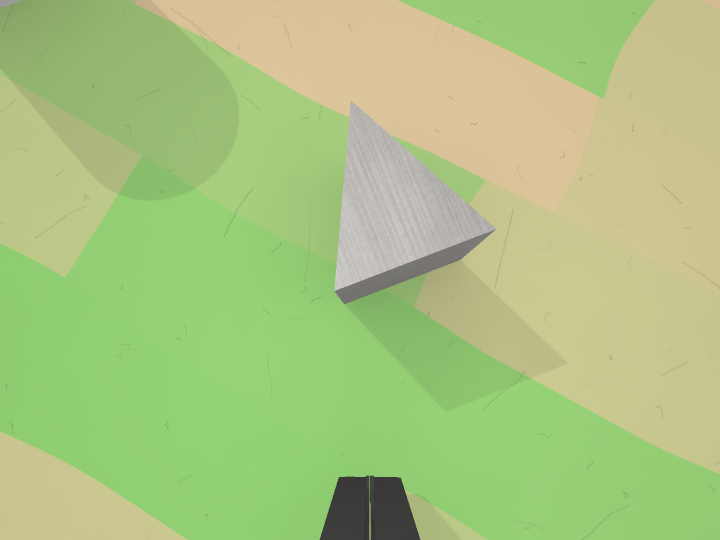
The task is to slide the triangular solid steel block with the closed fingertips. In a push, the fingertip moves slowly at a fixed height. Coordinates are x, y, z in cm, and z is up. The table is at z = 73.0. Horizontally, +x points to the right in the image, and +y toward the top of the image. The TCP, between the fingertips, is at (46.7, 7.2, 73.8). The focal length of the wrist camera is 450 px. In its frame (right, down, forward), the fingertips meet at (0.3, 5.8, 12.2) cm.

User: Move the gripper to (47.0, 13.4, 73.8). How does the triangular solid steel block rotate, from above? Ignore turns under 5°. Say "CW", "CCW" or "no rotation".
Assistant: CW

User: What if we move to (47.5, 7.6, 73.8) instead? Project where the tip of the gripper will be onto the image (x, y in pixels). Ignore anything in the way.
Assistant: (398, 468)
